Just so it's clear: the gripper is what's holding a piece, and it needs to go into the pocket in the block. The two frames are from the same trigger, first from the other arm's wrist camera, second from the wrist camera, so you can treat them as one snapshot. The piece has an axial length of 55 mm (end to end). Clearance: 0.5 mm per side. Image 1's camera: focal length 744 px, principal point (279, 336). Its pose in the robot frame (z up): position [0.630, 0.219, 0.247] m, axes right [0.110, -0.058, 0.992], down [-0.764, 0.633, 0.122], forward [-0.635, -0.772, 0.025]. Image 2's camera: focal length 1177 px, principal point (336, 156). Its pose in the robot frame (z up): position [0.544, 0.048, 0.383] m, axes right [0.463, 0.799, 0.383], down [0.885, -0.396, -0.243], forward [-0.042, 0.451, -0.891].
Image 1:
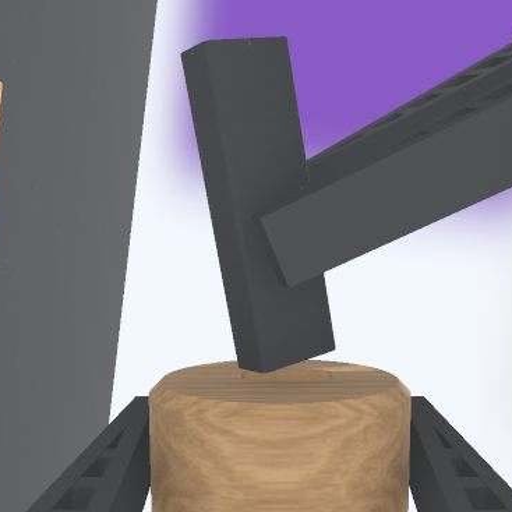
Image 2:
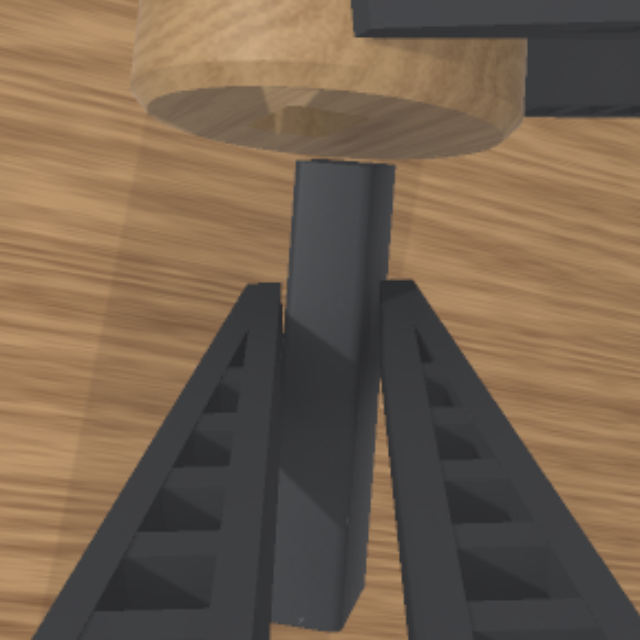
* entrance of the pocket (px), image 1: (287, 374)
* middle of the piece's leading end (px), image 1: (287, 358)
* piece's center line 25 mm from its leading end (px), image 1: (264, 223)
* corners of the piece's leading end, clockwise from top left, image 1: (235, 367), (307, 344), (339, 349), (264, 374)
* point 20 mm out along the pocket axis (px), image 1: (287, 271)
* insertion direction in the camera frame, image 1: [0.00, 0.99, 0.13]
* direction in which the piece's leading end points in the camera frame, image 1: [0.17, 0.96, 0.20]
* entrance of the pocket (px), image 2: (306, 122)
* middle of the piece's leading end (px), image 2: (348, 162)
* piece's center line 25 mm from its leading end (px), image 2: (333, 361)
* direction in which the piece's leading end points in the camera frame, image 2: [0.07, -1.00, -0.02]
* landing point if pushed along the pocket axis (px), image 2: (350, 129)
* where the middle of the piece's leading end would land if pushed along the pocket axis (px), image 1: (287, 380)
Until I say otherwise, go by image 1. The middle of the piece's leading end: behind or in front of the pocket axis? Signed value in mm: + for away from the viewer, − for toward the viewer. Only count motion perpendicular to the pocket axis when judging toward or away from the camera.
-6.0
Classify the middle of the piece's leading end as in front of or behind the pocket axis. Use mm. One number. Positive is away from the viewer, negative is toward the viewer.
-6.0
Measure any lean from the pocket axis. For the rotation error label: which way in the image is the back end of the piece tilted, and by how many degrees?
Left, 10°
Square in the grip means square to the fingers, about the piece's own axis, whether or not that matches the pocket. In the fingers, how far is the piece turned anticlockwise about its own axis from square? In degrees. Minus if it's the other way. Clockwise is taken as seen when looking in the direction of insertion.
13
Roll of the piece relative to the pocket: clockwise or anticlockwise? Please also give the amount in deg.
34° anticlockwise
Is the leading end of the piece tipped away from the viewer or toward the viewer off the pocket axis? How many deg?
5° away
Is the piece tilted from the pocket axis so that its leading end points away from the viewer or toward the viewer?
away
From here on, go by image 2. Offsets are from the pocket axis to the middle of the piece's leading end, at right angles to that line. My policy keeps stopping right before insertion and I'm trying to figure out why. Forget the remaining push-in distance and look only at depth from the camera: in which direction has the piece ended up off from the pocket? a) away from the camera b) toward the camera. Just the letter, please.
a
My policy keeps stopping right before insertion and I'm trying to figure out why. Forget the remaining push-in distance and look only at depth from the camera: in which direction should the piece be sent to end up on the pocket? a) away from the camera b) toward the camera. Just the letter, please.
b
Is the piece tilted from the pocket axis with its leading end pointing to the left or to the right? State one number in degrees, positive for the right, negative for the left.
-1
